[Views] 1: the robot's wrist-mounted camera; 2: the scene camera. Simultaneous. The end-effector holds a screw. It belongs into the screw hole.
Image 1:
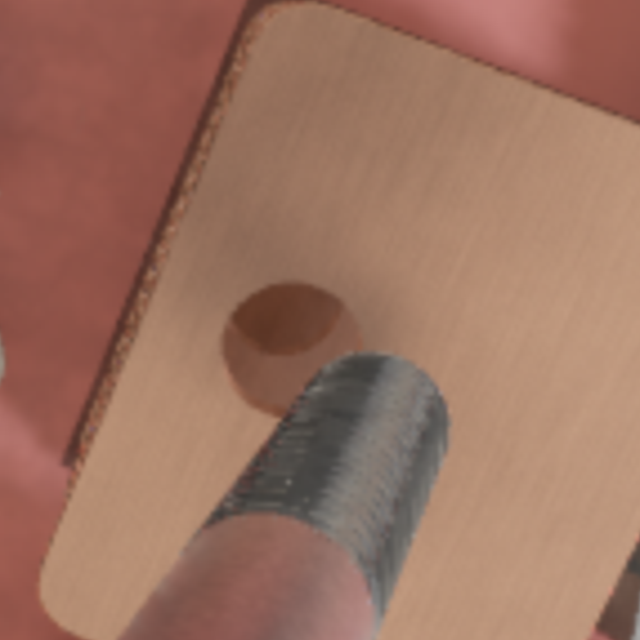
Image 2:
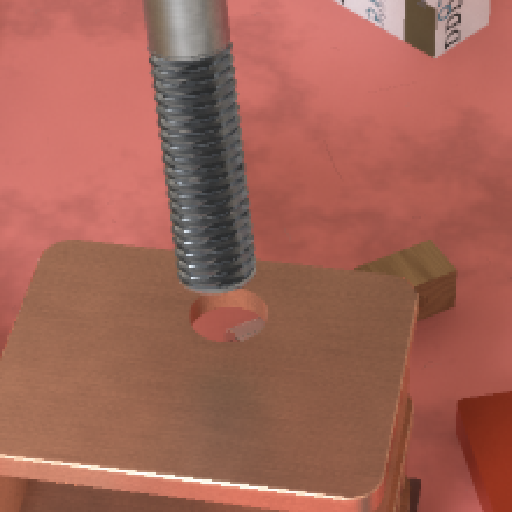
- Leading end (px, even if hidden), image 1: x=374, y=420
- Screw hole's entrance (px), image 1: x=291, y=351
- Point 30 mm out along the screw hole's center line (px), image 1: x=300, y=404
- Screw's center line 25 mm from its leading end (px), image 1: x=340, y=481
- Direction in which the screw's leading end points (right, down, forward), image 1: [0.34, -0.22, 0.91]
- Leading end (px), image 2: x=217, y=275
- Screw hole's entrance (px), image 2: x=228, y=314
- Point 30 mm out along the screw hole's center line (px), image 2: x=224, y=227
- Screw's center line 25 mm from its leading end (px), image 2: x=206, y=186
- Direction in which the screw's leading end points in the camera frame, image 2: [0.08, 0.88, 0.47]
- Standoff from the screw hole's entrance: 23.4 mm
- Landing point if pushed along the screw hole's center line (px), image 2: x=220, y=343
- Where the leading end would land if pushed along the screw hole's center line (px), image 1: x=359, y=377
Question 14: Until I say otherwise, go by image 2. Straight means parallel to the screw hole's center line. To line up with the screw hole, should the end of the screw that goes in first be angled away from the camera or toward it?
away
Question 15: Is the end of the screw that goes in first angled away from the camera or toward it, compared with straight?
toward
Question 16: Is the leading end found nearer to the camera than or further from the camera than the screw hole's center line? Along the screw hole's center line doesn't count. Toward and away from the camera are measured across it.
Nearer
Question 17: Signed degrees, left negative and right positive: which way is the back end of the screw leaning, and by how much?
-4°
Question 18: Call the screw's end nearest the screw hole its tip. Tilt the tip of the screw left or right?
Left
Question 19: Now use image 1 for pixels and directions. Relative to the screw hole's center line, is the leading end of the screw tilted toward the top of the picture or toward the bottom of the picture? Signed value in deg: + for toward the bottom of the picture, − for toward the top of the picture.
-2
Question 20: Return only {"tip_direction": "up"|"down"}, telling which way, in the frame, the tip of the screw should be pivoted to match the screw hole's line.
{"tip_direction": "down"}
